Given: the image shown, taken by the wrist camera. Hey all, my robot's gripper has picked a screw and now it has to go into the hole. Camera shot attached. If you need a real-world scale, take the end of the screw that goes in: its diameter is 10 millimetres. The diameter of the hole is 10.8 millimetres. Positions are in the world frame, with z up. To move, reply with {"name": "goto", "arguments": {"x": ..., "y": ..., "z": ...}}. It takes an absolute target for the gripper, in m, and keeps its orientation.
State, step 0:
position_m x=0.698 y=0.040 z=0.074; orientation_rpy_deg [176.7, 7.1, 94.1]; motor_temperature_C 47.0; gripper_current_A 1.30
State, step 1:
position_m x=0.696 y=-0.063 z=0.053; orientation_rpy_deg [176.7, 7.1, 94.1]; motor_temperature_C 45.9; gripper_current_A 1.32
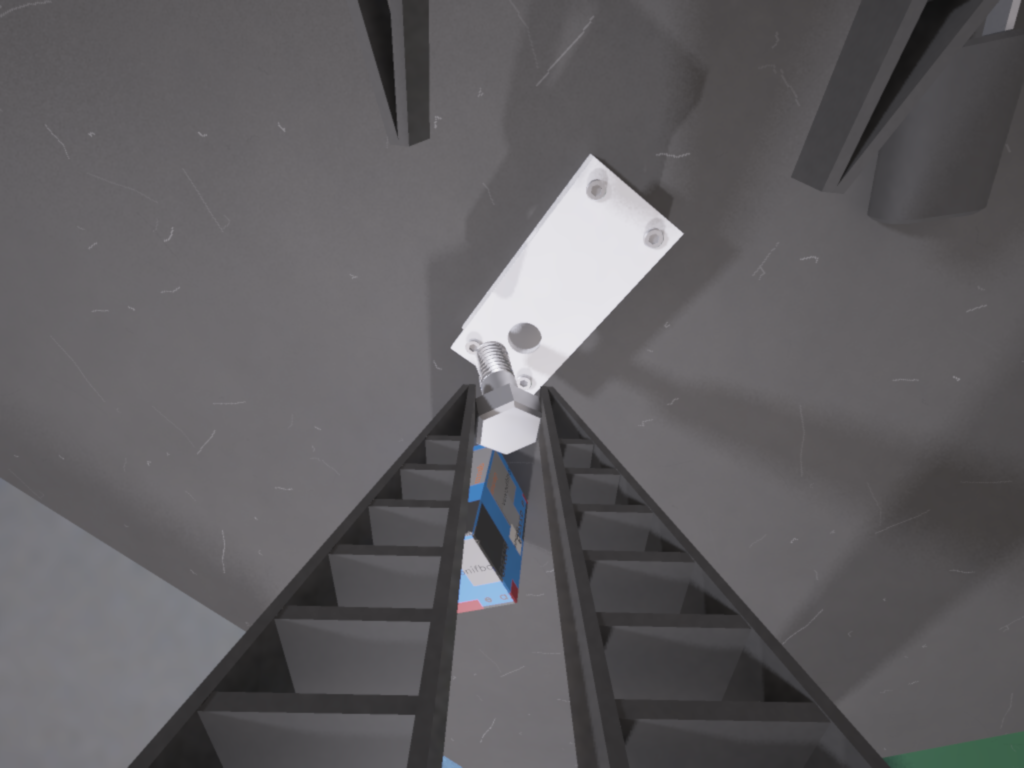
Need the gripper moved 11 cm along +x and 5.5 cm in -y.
{"name": "goto", "arguments": {"x": 0.806, "y": -0.118, "z": 0.053}}

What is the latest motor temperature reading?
45.9 C
